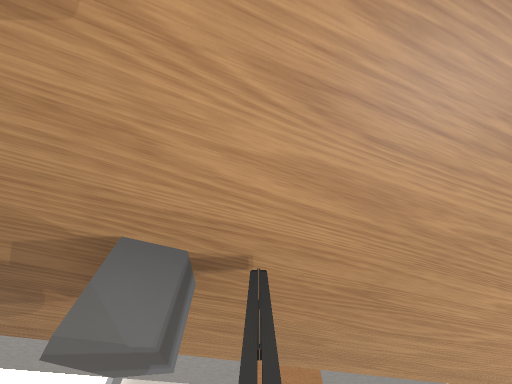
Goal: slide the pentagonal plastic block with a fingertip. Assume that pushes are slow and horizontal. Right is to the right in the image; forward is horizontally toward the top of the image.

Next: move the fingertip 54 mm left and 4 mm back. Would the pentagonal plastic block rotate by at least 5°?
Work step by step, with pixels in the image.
The push goes from (258, 275) to (163, 279).
In the image, it goes mostly left.
The center of mass is at (134, 306). Projected to the push's height, it's at (146, 281).
The push's line passes through the center of mass.
Pushing left, through the center of mass, slides it with almost no turn.
Answer: No.

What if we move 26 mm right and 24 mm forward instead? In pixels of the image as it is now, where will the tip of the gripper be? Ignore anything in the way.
(312, 247)
